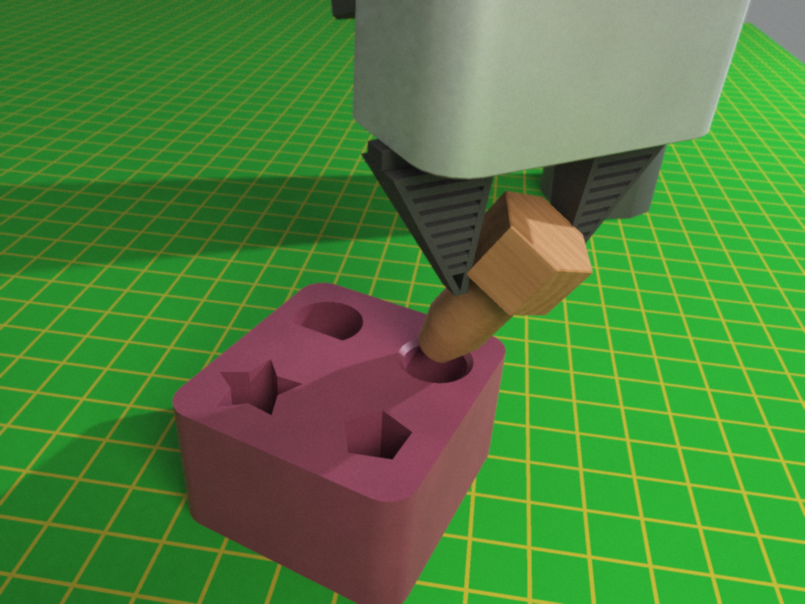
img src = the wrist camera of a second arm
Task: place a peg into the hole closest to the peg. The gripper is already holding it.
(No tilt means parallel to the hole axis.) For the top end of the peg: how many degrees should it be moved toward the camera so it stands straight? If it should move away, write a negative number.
-7.6°
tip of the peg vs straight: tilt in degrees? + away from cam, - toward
+7.6°
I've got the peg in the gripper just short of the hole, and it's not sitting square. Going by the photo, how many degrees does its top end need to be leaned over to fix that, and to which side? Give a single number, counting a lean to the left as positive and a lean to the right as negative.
30.5°
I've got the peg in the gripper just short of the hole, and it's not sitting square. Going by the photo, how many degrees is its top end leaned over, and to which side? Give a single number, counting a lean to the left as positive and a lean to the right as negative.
-30.5°
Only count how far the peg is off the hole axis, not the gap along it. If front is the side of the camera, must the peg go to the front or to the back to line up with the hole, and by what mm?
To the front, 1.2 mm.
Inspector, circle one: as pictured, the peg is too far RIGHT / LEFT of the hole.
Left
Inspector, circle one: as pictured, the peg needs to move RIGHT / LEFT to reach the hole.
Right
